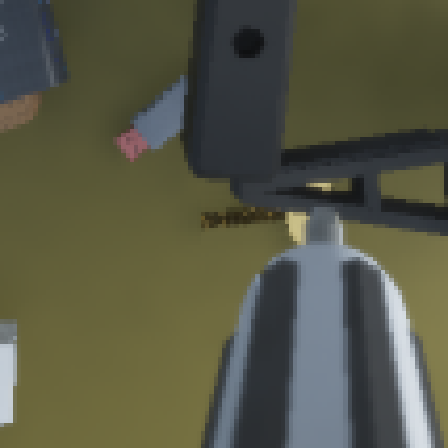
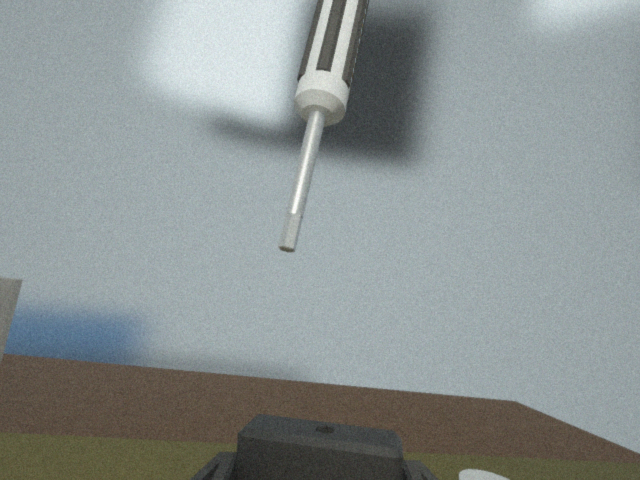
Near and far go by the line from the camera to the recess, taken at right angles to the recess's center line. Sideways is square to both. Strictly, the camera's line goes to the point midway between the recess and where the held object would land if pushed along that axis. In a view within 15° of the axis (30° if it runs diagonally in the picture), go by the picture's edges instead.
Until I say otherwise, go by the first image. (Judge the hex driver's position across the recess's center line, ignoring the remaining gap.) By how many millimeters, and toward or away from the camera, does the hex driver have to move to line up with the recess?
13 mm toward the camera.

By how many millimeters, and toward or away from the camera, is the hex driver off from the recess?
13 mm away from the camera.

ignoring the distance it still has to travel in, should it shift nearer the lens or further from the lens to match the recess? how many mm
nearer the lens, 13 mm

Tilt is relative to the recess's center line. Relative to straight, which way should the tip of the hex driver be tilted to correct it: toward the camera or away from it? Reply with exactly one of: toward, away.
toward

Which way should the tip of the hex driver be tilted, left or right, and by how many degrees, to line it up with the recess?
Left, 5 degrees

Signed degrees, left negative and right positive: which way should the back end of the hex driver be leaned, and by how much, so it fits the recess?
+5°

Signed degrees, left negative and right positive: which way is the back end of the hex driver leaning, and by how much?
-5°
